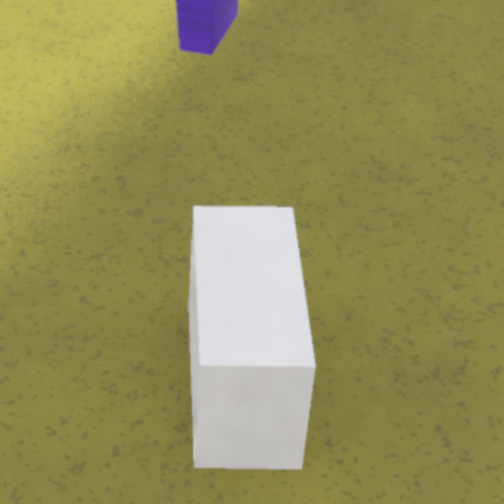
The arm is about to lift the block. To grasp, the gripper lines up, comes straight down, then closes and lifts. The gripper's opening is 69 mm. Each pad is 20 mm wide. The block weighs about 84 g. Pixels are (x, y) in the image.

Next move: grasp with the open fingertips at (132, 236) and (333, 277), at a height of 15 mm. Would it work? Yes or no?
No
